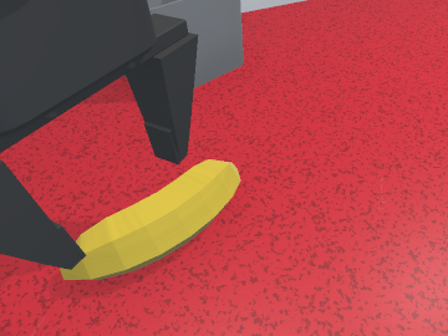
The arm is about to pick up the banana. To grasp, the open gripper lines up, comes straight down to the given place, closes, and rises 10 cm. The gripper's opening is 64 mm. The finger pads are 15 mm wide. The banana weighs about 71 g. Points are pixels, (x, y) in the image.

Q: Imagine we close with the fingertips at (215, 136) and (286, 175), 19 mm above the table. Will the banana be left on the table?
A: Yes.
